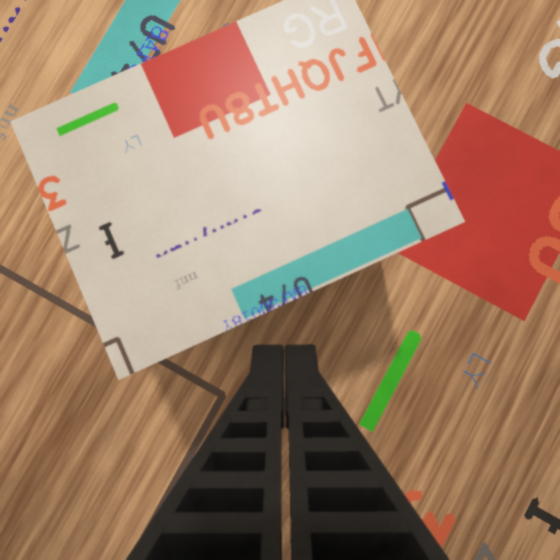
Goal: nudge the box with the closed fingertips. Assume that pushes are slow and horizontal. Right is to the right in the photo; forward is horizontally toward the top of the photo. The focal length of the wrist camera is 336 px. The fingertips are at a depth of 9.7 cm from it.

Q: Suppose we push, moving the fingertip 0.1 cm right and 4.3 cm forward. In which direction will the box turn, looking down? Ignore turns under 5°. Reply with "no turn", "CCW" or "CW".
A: CCW

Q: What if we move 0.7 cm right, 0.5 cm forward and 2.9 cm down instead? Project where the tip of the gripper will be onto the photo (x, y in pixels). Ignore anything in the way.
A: (302, 328)

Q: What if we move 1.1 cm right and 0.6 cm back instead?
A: (323, 375)

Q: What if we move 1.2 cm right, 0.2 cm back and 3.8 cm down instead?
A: (313, 342)

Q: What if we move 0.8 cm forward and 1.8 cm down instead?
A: (284, 322)

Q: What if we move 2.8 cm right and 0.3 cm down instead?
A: (377, 351)

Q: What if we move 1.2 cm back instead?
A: (284, 396)

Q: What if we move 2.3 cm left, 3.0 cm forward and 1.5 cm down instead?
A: (217, 258)
